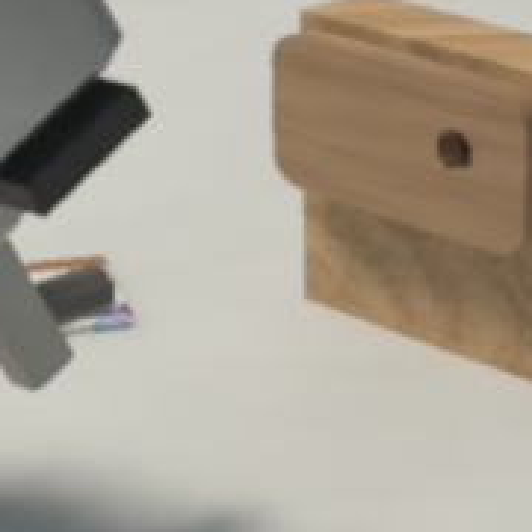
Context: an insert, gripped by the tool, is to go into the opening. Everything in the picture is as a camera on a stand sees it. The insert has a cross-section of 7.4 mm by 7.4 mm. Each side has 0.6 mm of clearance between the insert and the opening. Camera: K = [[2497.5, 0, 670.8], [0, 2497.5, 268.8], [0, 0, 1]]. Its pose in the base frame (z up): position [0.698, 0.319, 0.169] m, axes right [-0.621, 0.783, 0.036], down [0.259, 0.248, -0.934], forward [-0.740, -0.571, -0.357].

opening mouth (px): (454, 151)
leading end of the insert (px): (102, 286)
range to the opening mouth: 46.9 cm
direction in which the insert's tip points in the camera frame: [0.62, -0.26, 0.74]
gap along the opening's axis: 83.5 mm
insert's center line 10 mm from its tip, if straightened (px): (52, 303)
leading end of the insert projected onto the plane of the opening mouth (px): (454, 168)

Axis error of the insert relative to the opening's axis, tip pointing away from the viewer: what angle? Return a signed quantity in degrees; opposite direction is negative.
0

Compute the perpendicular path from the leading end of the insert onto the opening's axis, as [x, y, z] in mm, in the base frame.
[0.0, -0.1, 3.4]

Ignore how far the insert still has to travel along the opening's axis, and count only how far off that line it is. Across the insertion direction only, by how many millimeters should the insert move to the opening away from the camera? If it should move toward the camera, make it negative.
-1.4 mm

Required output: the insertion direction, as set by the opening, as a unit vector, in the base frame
[-1.00, 0.00, 0.00]

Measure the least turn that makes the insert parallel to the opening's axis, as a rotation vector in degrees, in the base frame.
[0, 0, 0]

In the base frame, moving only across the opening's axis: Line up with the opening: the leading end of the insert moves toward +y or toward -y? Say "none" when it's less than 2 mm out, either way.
none
